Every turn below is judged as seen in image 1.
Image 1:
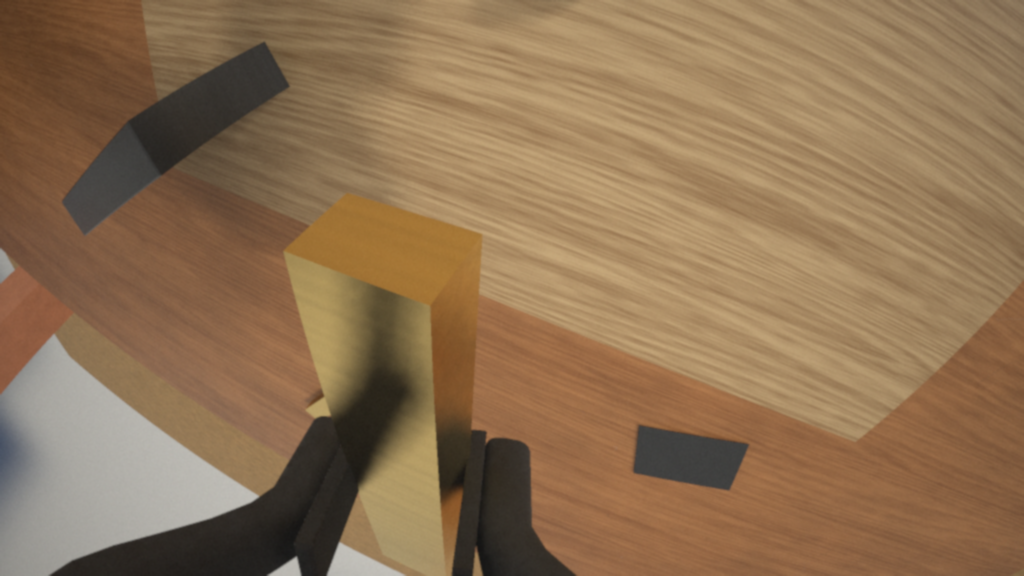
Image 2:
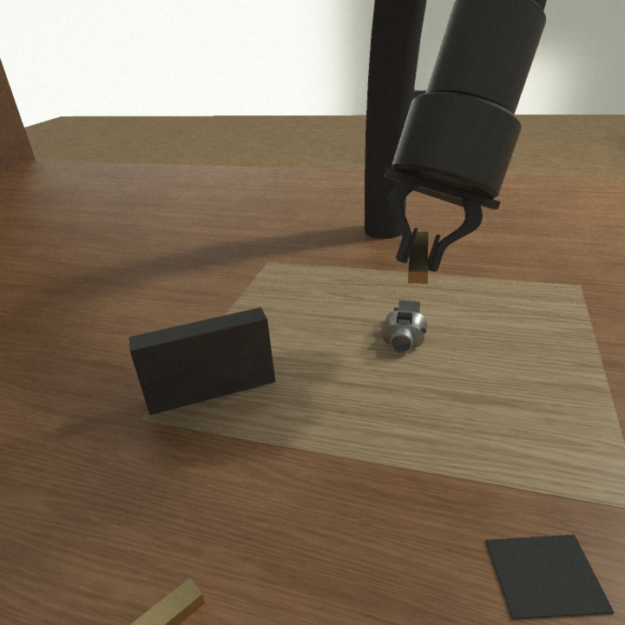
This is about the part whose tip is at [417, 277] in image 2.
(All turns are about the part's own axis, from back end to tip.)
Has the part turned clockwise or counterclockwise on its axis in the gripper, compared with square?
Clockwise
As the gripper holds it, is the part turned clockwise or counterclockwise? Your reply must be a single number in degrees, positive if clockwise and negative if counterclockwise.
18
